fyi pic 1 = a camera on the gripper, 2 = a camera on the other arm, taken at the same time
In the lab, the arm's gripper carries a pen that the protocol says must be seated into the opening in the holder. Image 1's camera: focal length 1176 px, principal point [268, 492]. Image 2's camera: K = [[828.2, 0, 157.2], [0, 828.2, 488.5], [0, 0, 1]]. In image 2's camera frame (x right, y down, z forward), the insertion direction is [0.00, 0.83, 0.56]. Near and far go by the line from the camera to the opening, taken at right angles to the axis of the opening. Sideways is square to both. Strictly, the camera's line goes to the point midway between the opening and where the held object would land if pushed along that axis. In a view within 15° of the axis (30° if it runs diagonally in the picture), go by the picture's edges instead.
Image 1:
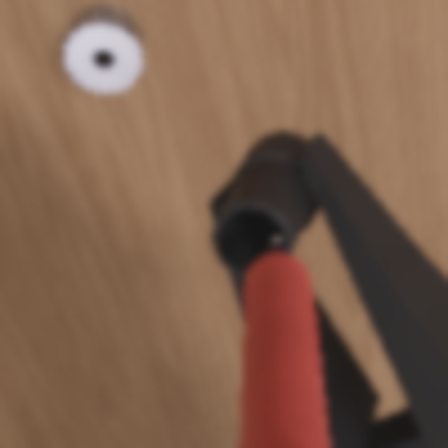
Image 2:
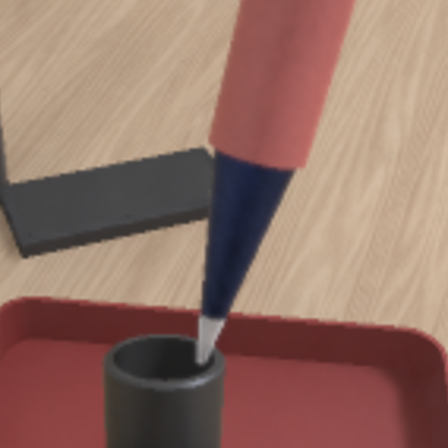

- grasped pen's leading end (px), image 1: [276, 240]
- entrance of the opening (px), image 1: [251, 242]
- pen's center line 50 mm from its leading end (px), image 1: [280, 341]
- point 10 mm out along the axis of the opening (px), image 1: [241, 263]
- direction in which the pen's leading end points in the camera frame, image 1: [0.00, -0.48, 0.87]
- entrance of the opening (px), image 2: [163, 357]
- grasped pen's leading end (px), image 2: [200, 361]
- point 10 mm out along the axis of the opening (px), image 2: [164, 281]
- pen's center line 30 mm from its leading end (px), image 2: [269, 104]
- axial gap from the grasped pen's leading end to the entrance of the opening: 0 mm
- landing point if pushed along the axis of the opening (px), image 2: [200, 363]
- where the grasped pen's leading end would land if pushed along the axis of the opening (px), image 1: [277, 239]
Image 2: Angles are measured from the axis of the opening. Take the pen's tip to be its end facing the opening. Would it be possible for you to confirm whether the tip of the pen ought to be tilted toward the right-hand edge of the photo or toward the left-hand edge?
It ought to be tilted toward the right-hand edge.
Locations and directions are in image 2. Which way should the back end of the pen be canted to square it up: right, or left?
It should be canted left.
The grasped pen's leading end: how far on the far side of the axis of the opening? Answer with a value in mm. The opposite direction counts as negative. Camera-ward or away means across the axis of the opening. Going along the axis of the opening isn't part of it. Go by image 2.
-1
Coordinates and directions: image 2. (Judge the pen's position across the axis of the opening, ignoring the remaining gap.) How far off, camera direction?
1 mm too close to the camera.
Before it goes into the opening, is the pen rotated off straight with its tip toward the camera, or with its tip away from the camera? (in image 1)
It's rotated with its tip away from the camera.
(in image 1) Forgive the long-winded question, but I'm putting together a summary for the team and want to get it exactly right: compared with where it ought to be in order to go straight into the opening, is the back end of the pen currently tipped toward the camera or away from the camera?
Toward
